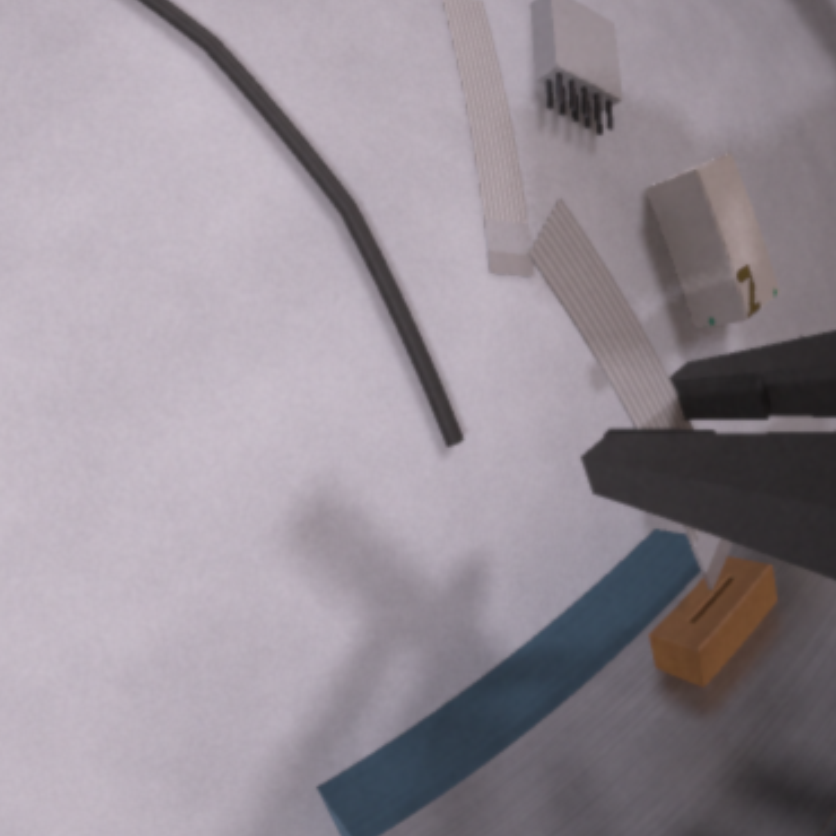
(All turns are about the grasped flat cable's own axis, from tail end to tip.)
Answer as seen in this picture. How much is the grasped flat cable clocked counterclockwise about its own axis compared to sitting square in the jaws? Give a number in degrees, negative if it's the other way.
9.3
